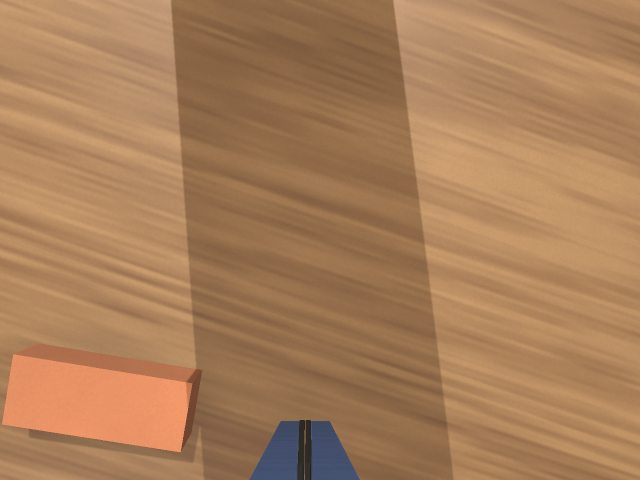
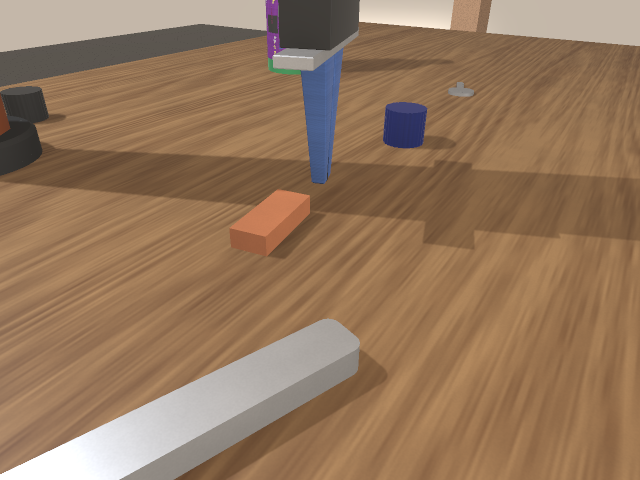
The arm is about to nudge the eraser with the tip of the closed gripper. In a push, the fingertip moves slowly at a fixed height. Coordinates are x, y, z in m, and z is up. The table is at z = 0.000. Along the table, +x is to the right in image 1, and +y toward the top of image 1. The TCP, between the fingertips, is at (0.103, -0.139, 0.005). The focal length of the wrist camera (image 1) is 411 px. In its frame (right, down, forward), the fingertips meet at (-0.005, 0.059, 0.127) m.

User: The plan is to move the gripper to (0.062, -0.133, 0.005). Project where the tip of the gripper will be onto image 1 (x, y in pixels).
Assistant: (170, 414)

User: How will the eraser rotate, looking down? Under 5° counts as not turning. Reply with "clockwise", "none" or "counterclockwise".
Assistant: none
